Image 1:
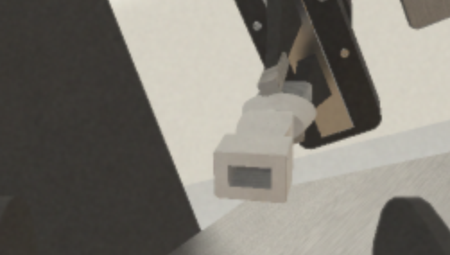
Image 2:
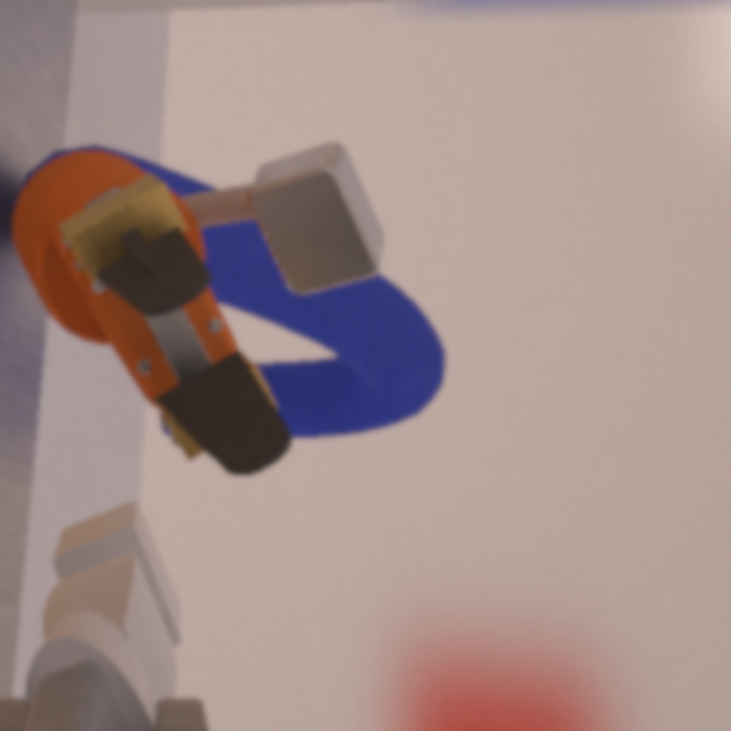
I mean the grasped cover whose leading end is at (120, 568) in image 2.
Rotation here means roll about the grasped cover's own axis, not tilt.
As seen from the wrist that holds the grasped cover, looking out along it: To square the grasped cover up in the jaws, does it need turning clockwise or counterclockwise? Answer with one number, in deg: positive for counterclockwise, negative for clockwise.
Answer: -23
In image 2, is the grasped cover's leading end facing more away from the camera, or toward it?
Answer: away
